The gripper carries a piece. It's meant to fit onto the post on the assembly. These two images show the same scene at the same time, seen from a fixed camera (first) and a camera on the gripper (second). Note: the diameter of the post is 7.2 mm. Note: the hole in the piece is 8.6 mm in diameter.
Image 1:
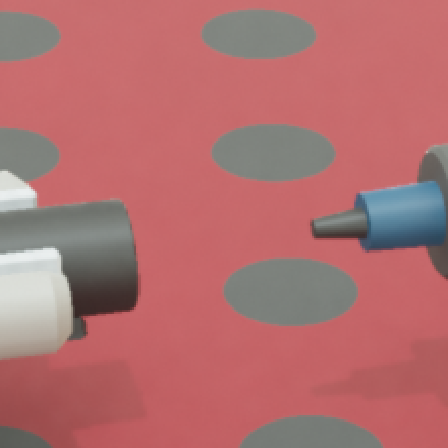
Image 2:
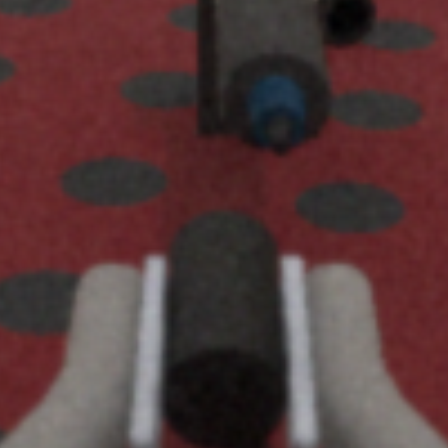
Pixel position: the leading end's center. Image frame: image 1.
(127, 254)
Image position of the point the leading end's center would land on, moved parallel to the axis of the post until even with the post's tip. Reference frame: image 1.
(294, 233)
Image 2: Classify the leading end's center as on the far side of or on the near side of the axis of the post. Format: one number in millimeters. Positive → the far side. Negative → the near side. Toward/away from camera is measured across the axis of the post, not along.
3.8
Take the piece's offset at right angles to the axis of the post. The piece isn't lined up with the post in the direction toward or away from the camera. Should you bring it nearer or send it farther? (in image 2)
Nearer
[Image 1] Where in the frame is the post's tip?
(312, 228)
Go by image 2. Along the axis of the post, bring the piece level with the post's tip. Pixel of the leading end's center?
(221, 180)
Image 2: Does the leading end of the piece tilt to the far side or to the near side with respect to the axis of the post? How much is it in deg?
0°
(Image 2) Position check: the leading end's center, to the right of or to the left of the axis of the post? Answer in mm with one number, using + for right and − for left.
-7.6
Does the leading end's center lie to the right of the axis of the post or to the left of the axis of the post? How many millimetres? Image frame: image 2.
7.6 mm left
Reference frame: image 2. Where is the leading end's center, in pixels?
(223, 257)
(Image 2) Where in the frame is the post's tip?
(281, 148)
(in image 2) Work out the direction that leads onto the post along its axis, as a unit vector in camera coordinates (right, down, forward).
[-0.01, -0.40, 0.92]
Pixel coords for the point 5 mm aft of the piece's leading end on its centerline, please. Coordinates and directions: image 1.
(83, 259)
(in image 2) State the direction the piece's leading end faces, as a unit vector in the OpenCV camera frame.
[0.00, -0.40, 0.92]
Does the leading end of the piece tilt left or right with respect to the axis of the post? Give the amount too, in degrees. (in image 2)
1° right
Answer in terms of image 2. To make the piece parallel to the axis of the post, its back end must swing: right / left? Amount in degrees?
1° right
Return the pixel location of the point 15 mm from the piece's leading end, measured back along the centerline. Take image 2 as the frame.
(223, 328)
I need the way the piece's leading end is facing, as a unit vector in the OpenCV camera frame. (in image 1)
[0.95, -0.14, 0.29]
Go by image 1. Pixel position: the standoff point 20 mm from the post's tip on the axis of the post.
(133, 251)
